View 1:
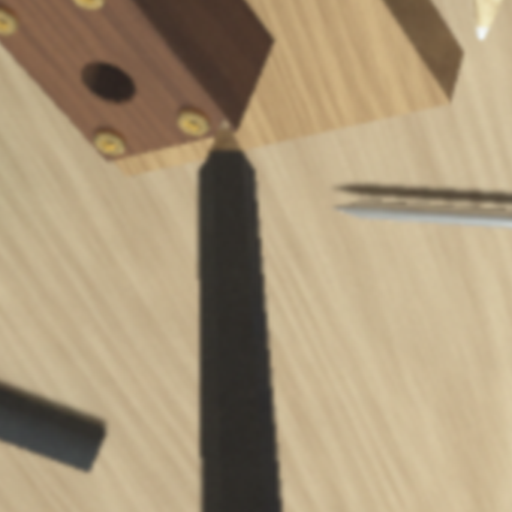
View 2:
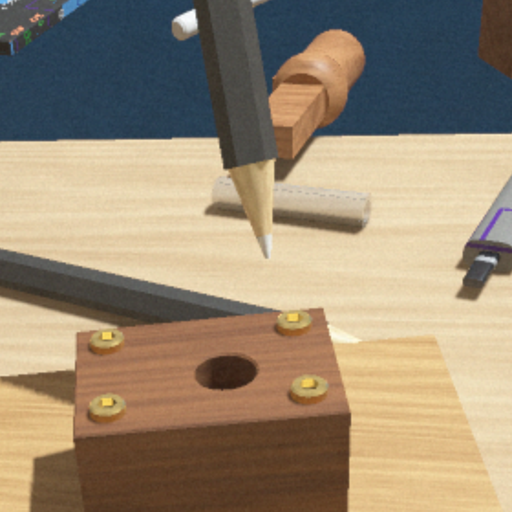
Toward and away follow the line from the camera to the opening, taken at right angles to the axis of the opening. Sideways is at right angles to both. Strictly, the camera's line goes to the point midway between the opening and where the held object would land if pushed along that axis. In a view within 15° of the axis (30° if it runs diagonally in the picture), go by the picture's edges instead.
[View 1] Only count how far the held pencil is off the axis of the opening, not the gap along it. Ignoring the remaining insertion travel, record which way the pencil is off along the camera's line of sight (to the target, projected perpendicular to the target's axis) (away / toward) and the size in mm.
Toward, 11.6 mm

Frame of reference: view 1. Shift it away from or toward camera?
Away

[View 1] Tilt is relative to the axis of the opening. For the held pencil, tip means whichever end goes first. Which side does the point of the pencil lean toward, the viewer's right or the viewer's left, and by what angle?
The viewer's left, 10°

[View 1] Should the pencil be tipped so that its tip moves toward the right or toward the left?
Its tip should move toward the right.

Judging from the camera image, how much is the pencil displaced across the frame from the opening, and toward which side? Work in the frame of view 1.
20.8 mm toward the right

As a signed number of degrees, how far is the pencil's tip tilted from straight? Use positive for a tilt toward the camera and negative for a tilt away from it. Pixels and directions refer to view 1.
-25°

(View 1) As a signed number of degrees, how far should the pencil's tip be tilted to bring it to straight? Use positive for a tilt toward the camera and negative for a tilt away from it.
+25°

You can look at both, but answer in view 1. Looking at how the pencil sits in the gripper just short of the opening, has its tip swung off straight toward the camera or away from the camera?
Its tip has swung 25° away from the camera.
